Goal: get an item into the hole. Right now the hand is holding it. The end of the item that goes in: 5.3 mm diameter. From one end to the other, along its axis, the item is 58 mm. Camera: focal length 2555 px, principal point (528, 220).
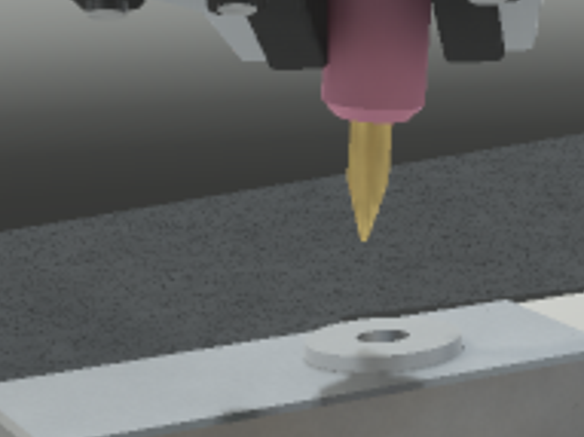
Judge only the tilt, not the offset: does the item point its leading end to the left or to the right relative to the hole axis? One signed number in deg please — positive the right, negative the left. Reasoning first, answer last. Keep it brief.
Leading end at (363, 240)
30 mm back along its center line: (378, 10)
If it were straight, that would be at (349, 9)
The difference has a component of 28.9 px to the right
At about 7.92 px/mm, that's 28.9 / 7.92 = 3.6 mm
Its tail end leans asin(3.6 / 30) = 7° that way, so its leading end points to the left
Final answer: -7
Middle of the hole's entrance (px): (382, 336)
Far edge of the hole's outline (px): (382, 329)
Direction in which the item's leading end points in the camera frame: [-0.08, 0.97, 0.21]
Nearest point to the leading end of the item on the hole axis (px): (377, 240)
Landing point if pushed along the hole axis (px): (369, 335)
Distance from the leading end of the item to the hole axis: 1.8 mm
